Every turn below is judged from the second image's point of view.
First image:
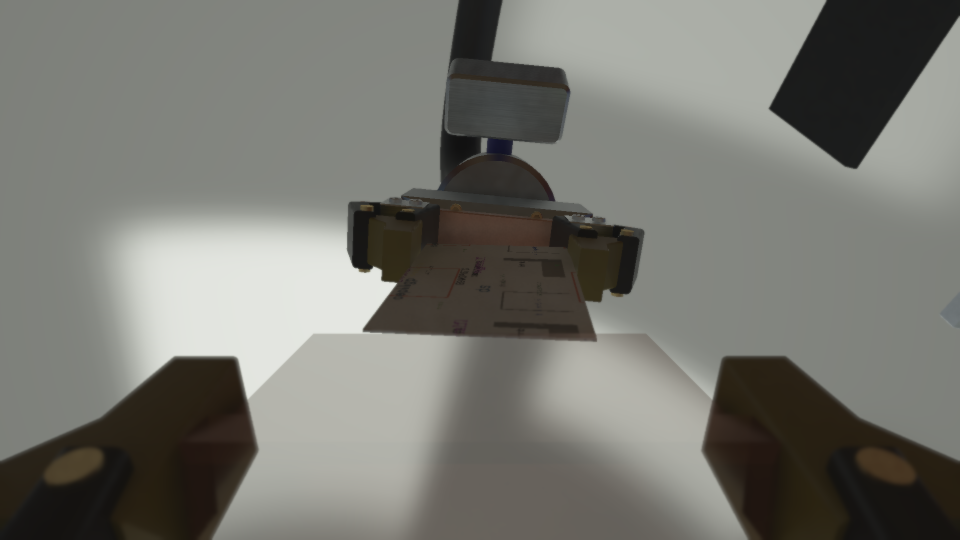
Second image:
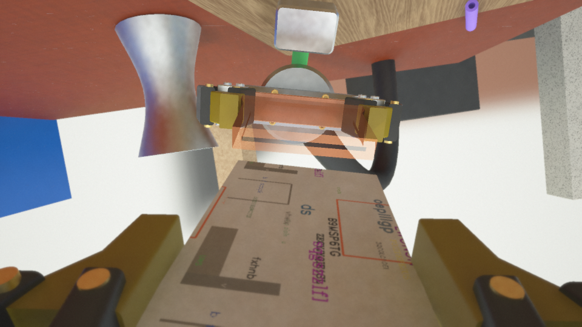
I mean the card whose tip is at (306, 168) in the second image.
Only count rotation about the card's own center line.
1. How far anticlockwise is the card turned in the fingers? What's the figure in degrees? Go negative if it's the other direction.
-4.7
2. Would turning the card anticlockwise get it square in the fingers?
Yes
